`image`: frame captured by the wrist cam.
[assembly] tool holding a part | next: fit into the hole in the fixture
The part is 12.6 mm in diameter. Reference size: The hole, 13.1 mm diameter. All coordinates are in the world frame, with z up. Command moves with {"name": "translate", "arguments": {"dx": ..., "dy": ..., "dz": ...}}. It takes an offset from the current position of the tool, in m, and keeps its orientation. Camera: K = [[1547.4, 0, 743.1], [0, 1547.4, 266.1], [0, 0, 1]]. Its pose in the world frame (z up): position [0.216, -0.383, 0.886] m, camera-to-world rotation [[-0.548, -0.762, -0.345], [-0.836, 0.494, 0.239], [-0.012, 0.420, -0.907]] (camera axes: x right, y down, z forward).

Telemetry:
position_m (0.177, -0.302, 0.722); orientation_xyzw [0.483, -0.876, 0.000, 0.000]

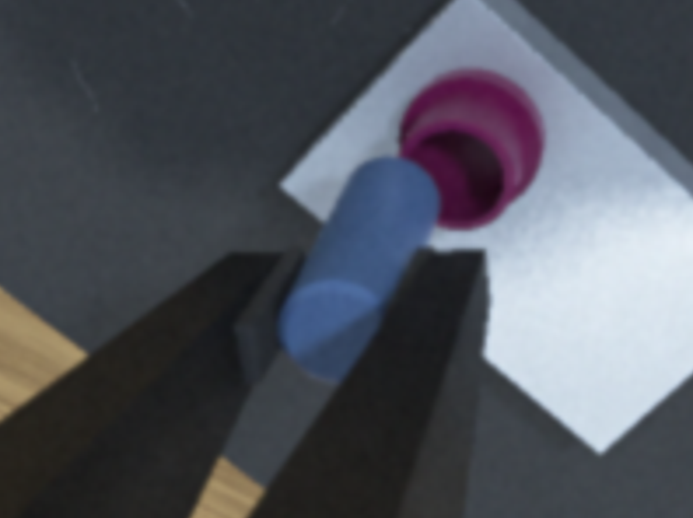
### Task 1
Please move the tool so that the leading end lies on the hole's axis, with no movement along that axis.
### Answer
{"name": "translate", "arguments": {"dx": -0.002, "dy": -0.009, "dz": 0.000}}
